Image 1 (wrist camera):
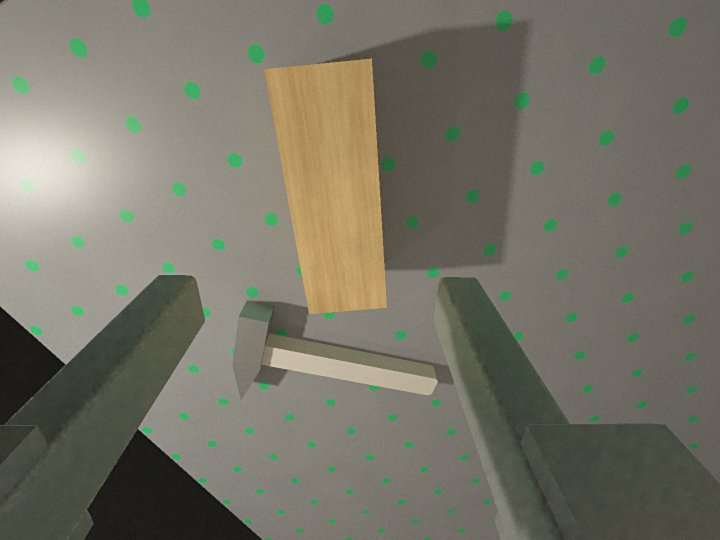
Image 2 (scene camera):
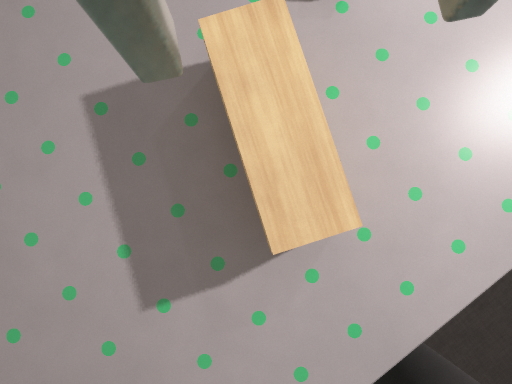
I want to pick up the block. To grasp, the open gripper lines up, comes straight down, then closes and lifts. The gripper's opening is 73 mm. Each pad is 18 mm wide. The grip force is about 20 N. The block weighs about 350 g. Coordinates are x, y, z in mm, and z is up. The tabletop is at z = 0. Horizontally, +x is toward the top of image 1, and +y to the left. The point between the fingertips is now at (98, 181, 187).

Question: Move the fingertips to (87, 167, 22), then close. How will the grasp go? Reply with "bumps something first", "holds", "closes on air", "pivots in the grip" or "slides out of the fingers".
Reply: bumps something first

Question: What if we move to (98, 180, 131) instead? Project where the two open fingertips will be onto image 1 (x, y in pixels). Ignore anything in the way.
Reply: (250, 233) and (411, 234)

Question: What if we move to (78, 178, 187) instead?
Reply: (223, 348) and (439, 349)
